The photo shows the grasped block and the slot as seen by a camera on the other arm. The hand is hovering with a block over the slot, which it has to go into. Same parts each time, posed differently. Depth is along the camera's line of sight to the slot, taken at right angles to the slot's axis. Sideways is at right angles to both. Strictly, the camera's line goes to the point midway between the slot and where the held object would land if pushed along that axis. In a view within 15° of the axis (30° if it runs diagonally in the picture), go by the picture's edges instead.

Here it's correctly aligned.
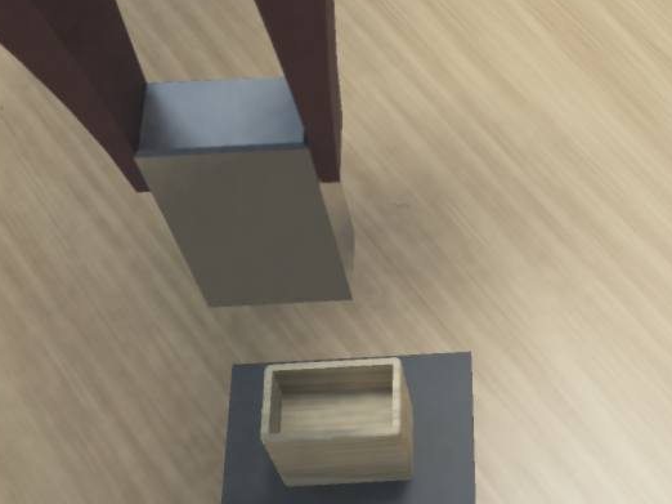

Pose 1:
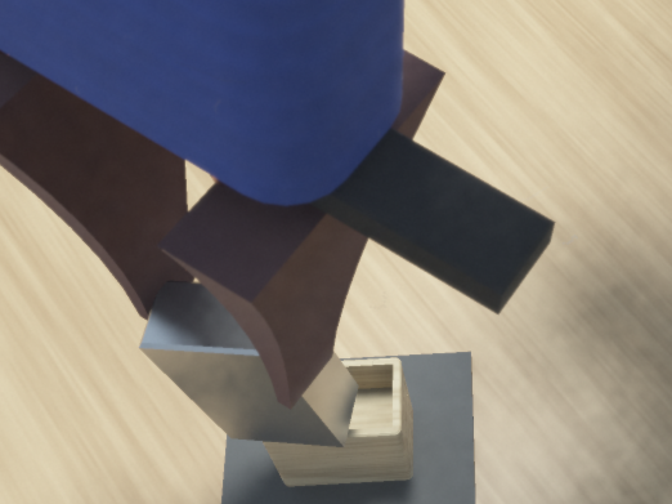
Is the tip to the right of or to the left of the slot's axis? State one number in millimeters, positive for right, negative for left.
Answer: -8.1
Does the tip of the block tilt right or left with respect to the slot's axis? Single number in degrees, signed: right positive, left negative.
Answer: 8
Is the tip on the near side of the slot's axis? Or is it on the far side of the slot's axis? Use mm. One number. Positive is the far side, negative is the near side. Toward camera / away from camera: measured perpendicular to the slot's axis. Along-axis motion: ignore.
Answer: -2.2
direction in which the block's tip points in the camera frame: [0.15, 0.46, 0.88]

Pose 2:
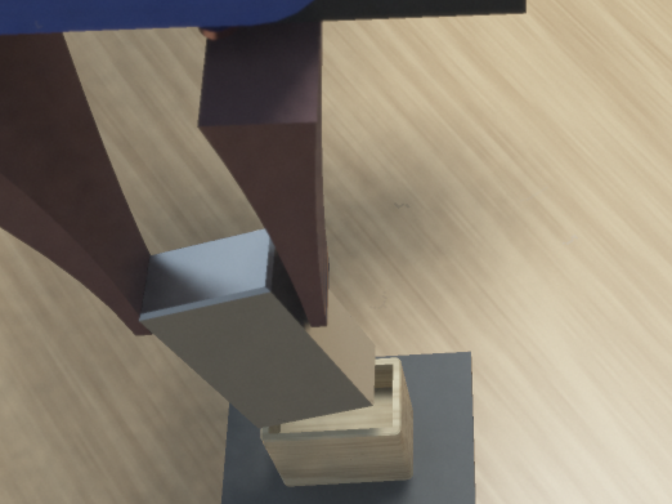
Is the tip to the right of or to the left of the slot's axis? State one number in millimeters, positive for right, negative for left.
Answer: -1.7
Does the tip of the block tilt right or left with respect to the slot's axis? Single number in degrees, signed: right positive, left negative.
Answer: 14
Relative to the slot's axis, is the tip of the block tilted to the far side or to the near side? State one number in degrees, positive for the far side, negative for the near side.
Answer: -9
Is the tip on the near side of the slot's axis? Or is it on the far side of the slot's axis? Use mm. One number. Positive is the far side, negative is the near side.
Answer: -4.4
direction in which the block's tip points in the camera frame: [0.28, 0.50, 0.82]

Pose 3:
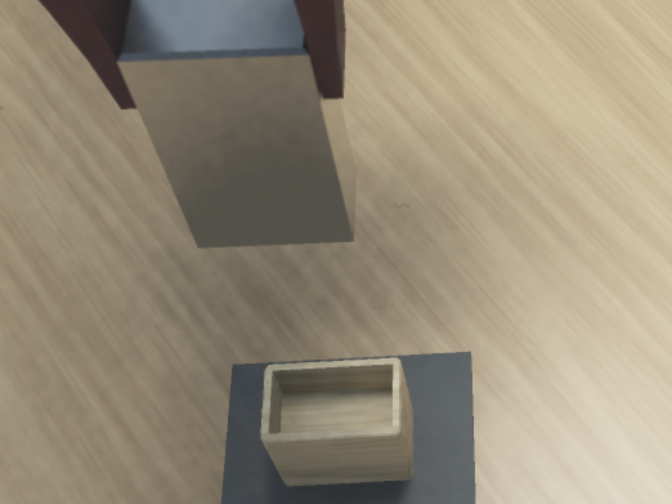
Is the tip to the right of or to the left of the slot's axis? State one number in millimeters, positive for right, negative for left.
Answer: 2.8
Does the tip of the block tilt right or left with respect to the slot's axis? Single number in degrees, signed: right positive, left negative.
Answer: -1
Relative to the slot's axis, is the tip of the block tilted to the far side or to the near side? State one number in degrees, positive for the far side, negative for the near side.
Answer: -1
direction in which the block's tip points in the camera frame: [-0.01, 0.52, 0.86]

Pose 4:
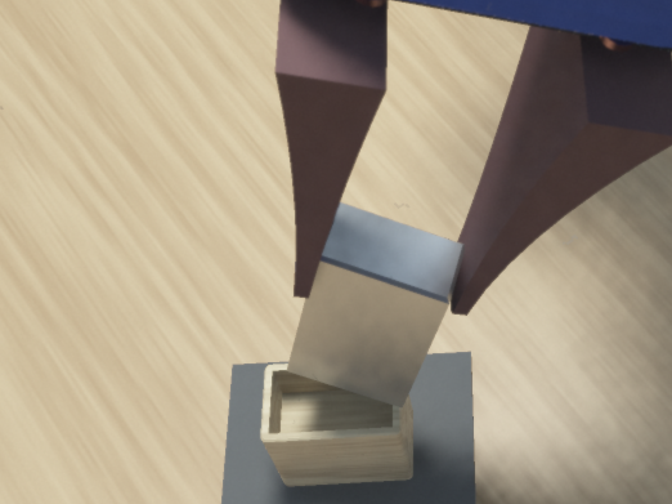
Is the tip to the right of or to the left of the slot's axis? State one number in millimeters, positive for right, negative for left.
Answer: 6.8
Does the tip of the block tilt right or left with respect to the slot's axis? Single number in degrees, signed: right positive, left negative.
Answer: -17
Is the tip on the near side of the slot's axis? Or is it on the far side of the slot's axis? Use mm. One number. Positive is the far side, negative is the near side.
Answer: 2.6
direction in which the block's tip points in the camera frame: [-0.31, 0.49, 0.81]

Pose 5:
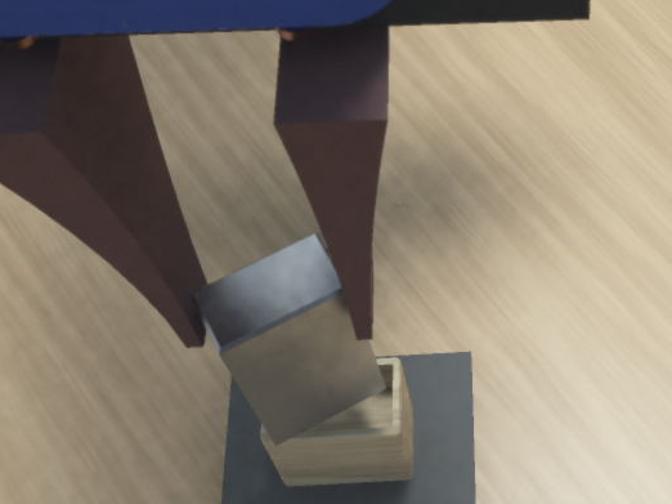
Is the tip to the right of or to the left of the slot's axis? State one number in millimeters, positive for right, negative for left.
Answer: -2.1
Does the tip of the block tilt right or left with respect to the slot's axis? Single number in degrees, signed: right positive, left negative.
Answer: 2
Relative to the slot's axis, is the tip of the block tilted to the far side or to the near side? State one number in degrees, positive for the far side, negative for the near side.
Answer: 2
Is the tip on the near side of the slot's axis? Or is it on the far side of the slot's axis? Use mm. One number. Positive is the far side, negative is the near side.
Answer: -1.8
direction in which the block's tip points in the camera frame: [0.02, 0.45, 0.89]

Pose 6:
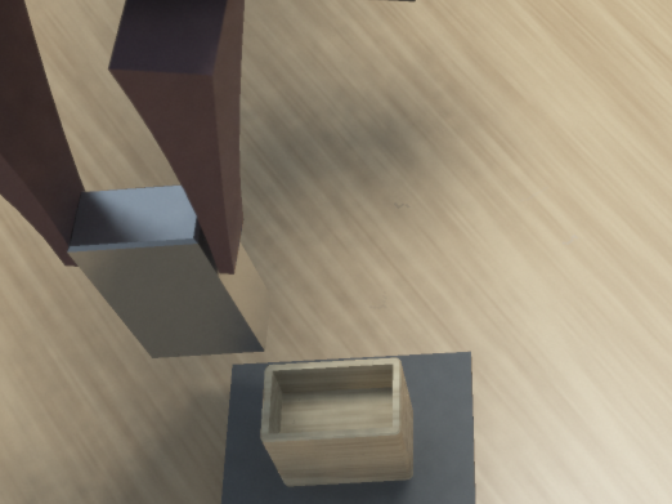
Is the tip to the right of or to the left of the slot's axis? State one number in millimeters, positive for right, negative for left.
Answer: -17.0
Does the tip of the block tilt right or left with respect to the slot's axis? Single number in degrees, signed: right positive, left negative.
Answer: 4
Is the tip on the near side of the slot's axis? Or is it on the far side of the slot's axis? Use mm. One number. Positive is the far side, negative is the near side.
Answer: 27.5
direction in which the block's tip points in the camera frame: [0.08, 0.49, 0.87]
